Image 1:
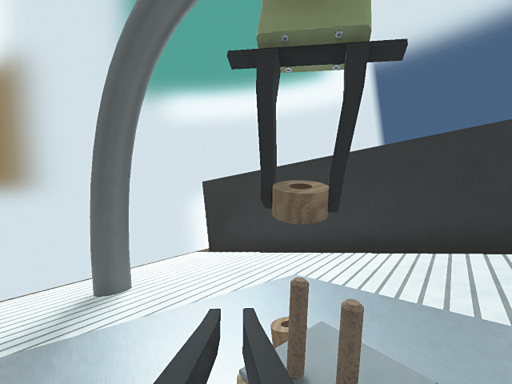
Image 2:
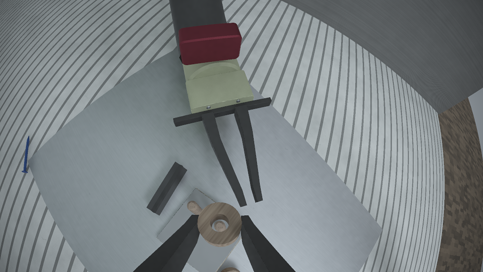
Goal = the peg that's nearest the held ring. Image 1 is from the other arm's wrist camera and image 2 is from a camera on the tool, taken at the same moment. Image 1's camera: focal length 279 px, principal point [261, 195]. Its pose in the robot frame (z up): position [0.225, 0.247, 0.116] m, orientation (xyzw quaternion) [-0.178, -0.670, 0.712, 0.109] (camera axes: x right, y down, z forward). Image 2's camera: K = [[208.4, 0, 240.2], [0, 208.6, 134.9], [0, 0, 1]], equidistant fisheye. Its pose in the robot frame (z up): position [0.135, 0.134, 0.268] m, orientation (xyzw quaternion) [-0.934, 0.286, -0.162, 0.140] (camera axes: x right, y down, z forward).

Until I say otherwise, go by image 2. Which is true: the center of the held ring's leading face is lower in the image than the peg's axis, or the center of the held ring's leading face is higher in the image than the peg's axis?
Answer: lower
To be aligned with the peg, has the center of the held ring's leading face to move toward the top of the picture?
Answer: yes
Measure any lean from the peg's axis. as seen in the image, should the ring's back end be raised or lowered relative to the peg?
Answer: it should be lowered.
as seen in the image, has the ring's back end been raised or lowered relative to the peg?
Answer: it's been raised.
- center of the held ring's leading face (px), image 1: [299, 214]
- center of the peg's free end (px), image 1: [299, 279]
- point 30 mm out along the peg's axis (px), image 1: [302, 226]
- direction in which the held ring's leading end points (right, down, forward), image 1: [0.01, 0.96, 0.27]
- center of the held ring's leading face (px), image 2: [220, 227]
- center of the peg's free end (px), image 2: [219, 226]
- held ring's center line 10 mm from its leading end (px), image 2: [219, 224]
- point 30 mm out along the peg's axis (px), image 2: [217, 223]
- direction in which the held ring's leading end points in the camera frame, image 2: [-0.05, 0.60, 0.79]
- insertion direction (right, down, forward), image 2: [-0.05, 0.47, 0.88]
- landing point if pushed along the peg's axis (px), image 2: [222, 229]
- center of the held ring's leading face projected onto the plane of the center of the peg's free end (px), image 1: [296, 276]
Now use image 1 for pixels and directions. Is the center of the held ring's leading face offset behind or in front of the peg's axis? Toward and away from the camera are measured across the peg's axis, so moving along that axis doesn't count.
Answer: behind
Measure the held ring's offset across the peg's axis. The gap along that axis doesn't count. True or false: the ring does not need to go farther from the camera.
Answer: True
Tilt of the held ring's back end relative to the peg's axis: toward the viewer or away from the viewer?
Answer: toward
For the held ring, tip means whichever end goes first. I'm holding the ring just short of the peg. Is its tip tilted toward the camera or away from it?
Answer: Away from the camera.
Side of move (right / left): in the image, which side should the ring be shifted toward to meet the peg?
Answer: Right
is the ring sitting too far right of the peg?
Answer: no
